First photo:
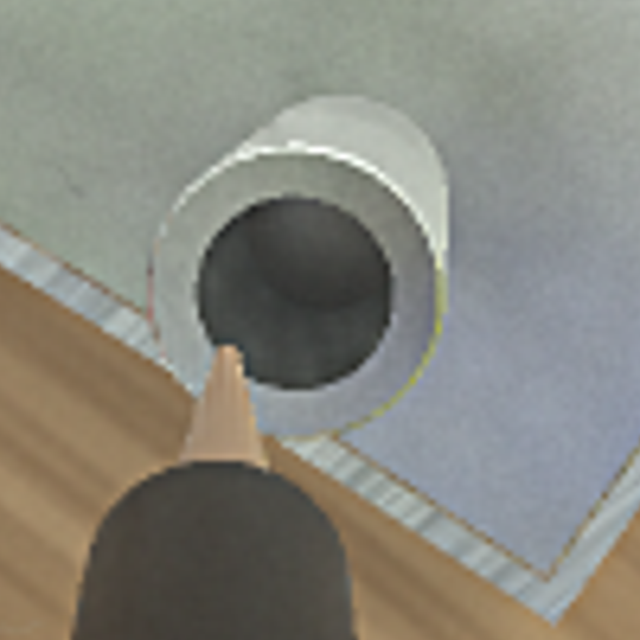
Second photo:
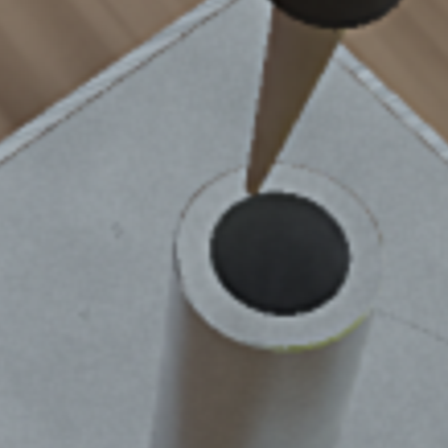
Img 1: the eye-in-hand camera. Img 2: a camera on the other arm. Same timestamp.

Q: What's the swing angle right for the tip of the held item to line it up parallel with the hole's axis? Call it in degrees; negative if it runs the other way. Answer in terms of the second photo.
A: 4

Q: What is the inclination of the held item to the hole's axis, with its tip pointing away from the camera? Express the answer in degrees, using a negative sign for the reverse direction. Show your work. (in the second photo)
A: If it were straight, the held item would be seen about 31° from end-on
It's seen about 25° from end-on
Its back end leans 31 - 25 = 6° toward the camera, so its tip points away from the camera
Final answer: 6

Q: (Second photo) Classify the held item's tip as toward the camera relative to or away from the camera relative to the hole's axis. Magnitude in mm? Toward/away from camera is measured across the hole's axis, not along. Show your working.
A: Tip at (252, 188), hole at (279, 252)
Gap along the axis ≈ 16.5 mm
Pushed straight in, it lands at (239, 262)
Its miss has a component of 17.3 px toward the camera
Scale that way ≈ 7.87 px/mm
Offset = 17.3 / 7.87 = 2.2 mm
Final answer: 2.2 mm toward

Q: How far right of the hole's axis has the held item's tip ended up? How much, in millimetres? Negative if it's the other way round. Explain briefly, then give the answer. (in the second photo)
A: Tip at (252, 188), hole at (279, 252)
Gap along the axis ≈ 16.5 mm
Pushed straight in, it lands at (239, 262)
Its miss has a component of 37.8 px left
Scale that way ≈ 9.04 px/mm
Offset = 37.8 / 9.04 = 4.2 mm
Final answer: -4.2
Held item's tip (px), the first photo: (227, 355)
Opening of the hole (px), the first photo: (294, 293)
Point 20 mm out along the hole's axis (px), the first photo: (277, 328)
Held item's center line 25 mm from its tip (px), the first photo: (223, 451)
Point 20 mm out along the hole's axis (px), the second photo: (297, 161)
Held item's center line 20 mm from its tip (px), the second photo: (279, 107)
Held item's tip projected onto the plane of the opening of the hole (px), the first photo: (245, 325)

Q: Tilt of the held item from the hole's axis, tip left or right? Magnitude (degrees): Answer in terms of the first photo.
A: 4° left

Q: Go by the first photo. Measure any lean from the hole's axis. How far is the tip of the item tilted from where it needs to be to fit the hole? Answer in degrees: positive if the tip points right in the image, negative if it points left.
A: -4°
